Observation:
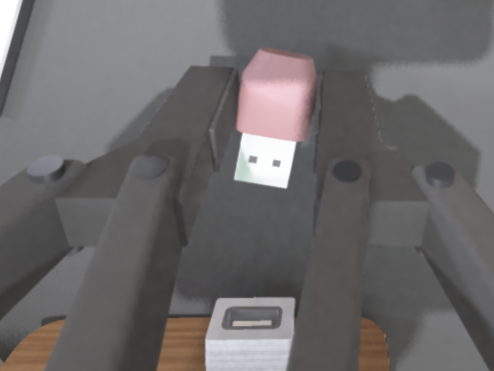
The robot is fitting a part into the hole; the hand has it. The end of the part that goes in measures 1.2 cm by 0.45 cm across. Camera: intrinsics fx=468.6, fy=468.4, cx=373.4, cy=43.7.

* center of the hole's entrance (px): [252, 317]
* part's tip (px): [261, 180]
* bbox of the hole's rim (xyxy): [225, 309, 278, 326]
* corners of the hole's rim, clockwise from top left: [229, 310], [278, 309], [276, 325], [225, 326]
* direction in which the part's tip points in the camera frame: [-0.22, 0.97, 0.14]
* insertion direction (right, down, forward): [-0.08, 0.97, 0.24]
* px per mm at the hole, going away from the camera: 3.1
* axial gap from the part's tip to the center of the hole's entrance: 41.2 mm
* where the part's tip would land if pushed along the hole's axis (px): [258, 325]
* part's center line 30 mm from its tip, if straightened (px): [264, 56]
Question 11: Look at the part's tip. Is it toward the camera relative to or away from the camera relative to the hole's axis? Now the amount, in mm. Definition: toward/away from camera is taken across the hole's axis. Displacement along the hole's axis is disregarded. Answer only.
toward, 2.8 mm
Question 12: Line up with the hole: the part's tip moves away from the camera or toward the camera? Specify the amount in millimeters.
away, 2.8 mm
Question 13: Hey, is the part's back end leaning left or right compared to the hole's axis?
right
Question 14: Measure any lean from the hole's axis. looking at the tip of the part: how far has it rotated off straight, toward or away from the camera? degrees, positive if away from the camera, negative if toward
-4°
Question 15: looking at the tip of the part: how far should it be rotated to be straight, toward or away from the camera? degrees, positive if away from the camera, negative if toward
+4°
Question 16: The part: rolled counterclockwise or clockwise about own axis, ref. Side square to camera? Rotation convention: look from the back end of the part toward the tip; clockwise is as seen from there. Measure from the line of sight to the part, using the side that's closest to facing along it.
clockwise
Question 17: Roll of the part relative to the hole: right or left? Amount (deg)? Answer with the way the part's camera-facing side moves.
left, 1°
